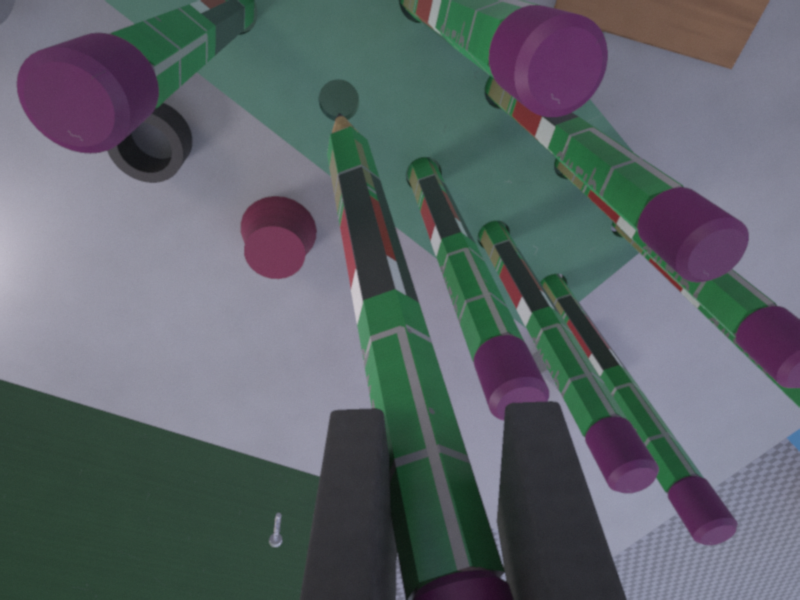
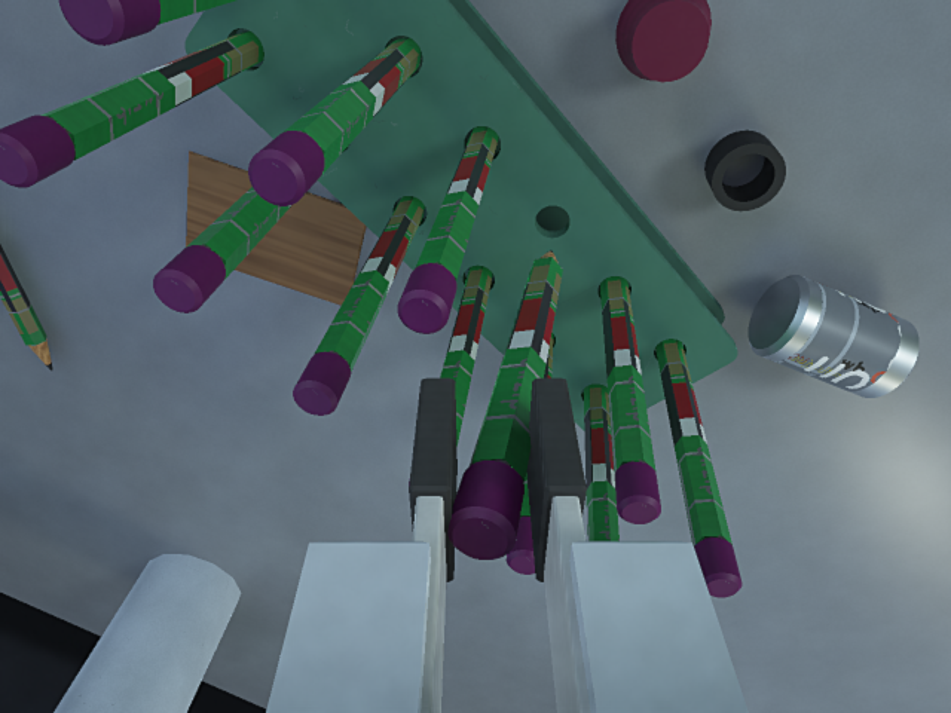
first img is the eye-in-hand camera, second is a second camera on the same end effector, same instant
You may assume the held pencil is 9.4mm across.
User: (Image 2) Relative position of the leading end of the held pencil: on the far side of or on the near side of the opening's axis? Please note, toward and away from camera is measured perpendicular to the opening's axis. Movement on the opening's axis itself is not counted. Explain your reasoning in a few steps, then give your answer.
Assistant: Image 2: leading end at (550, 251), opening at (552, 222)
Image 1: leading end at (339, 114), opening at (339, 100)
Let g be the gap along the axis, d the offset away from image 2's camera, and s the offset to the right in image 2
s ≈ 0.0 mm
In image 2 it looks 8.5 mm out along the axis: 0.41 g + 0.91 d = 8.5
In image 1 it looks 3.1 mm out along the axis: 0.22 g - 0.97 d + 0.09 s = 3.1
Solving: g = 18.5 mm, d = 1.0 mm
So: far side

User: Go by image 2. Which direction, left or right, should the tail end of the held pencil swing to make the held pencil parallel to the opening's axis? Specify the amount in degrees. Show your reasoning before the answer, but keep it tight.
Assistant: Leading end at (550, 251)
50 mm back along its center line: (533, 322)
If it were straight, that would be at (545, 350)
The difference has a component of 13.4 px left
At about 4.41 px/mm, that's 13.4 / 4.41 = 3.0 mm
Its tail end leans asin(3.0 / 50) = 3° that way, so its leading end points right
So: right, 3°

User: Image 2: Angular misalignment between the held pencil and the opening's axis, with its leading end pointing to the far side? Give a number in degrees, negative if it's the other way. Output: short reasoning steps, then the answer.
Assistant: If it were straight, the held pencil would be seen about 27° from end-on
It's seen about 19° from end-on
Its tail end leans 27 - 19 = 8° to the near side, so its leading end points to the far side
So: 8

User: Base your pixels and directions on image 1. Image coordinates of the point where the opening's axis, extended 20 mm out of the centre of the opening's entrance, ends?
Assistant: (340, 120)

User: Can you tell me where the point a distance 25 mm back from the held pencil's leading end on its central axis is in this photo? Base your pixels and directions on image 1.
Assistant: (351, 163)

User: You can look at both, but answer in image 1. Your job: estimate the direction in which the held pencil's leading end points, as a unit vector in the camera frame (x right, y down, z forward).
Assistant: [-0.18, -0.66, 0.73]

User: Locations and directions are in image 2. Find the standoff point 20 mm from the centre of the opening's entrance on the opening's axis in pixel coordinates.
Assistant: (550, 250)

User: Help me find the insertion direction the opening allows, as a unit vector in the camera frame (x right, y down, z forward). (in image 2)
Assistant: [0.12, -0.59, 0.80]

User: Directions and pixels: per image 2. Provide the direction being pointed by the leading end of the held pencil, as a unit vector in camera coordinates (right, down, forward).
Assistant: [0.18, -0.46, 0.87]

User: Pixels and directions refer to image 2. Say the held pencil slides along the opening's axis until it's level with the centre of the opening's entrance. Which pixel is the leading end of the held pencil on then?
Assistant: (552, 225)

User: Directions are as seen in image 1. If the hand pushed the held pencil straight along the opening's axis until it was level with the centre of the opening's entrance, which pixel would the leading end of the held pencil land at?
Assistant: (338, 96)
